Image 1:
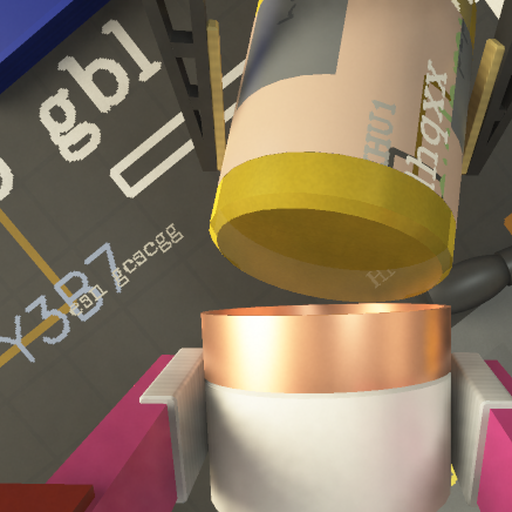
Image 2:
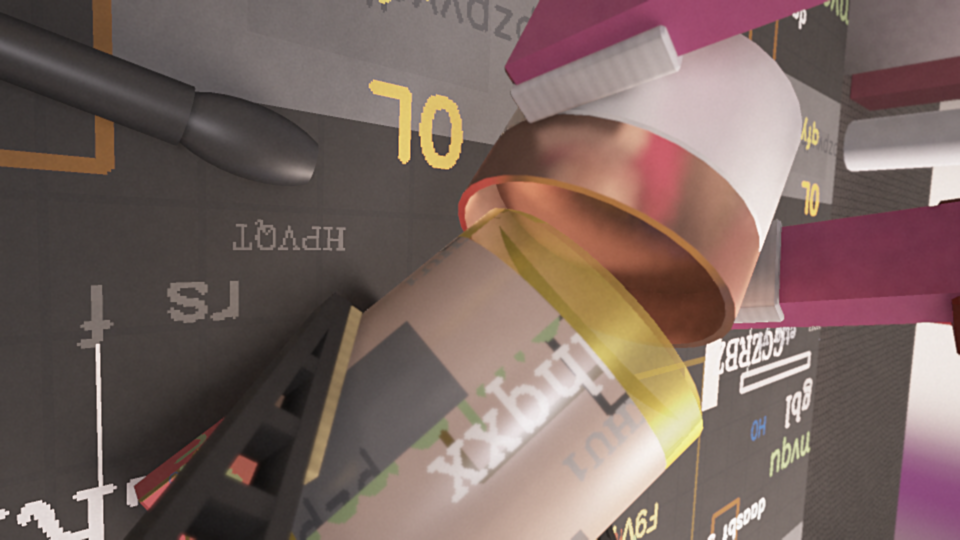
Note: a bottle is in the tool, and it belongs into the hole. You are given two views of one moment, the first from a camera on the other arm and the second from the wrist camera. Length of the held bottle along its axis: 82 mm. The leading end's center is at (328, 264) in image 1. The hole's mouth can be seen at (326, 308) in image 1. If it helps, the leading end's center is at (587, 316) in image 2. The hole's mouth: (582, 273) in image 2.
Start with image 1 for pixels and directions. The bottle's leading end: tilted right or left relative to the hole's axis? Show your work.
Leading end at (328, 264)
50 mm back along its center line: (357, 84)
If it were straight, that would be at (322, 38)
The difference has a component of 35.9 px right
At about 4.15 px/mm, that's 35.9 / 4.15 = 8.7 mm
Its tail end leans asin(8.7 / 50) = 10° that way, so its leading end points left
Answer: left

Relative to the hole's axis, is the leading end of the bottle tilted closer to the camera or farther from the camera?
closer

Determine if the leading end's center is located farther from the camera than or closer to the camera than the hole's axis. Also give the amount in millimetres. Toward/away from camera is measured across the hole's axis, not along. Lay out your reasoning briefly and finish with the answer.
Image 1: leading end at (328, 264), hole at (326, 308)
Image 2: leading end at (587, 316), hole at (582, 273)
Let g be the gap along the axis, d the offset away from image 1's camera, and s the offset to the right in image 1
s ≈ 0.9 mm
In image 1 it looks 10.2 mm out along the axis: 1.0 g + 0.04 d = 10.2
In image 2 it looks 4.6 mm across the axis (right is positive): -0.74 d - 0.67 s = 4.6
Solving: g = 10.5 mm, d = -7.0 mm
Answer: 7.0 mm closer

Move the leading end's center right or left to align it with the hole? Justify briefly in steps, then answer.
Leading end at (328, 264), hole at (326, 308)
Gap along the axis ≈ 10.5 mm
Pushed straight in, it lands at (329, 309)
Its miss has a component of 3.6 px right
Scale that way ≈ 4.08 px/mm
Offset = 3.6 / 4.08 = 0.9 mm
Answer: left
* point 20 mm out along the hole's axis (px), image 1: (324, 227)
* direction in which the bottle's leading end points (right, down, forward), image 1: [-0.15, 0.96, -0.22]
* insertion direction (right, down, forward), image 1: [0.03, 0.99, 0.11]
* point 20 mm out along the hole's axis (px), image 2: (542, 353)
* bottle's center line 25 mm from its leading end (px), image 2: (492, 402)
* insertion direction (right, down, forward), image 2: [0.47, -0.81, 0.34]
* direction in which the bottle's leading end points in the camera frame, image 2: [0.76, -0.63, 0.17]
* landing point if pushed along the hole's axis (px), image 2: (608, 273)
